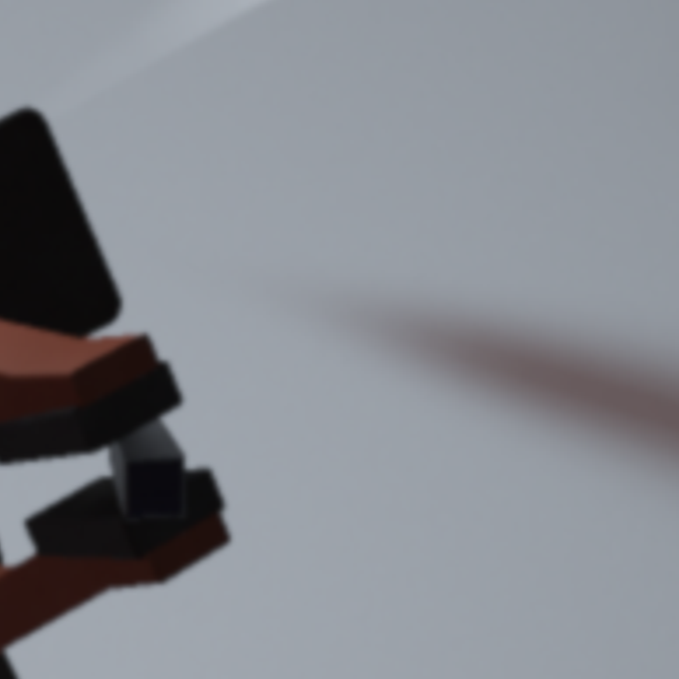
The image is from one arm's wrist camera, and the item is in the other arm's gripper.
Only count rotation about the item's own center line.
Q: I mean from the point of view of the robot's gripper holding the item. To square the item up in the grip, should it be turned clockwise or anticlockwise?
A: Clockwise
